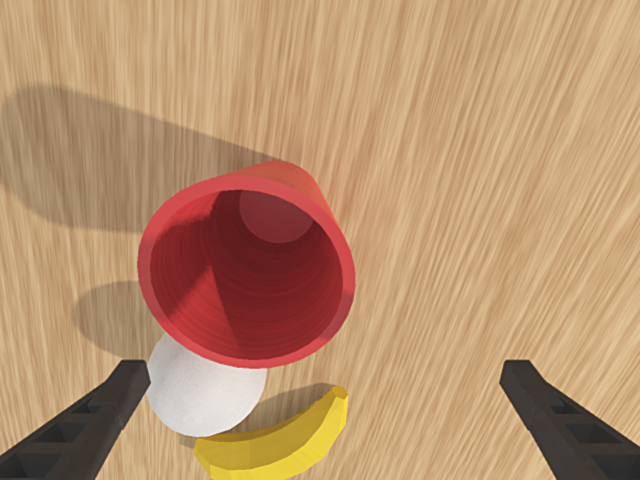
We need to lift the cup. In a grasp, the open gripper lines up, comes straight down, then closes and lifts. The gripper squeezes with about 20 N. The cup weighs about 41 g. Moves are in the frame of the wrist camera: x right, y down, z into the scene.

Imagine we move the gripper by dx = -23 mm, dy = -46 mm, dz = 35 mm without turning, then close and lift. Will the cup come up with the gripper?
Yes.

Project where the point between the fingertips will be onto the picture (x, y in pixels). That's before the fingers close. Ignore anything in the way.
[262, 216]

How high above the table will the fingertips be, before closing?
34 mm

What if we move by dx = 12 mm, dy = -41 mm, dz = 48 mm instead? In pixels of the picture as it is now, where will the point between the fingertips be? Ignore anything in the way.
[352, 229]

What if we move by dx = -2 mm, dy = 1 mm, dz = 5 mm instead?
[315, 369]

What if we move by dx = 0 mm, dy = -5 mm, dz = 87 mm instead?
[322, 300]
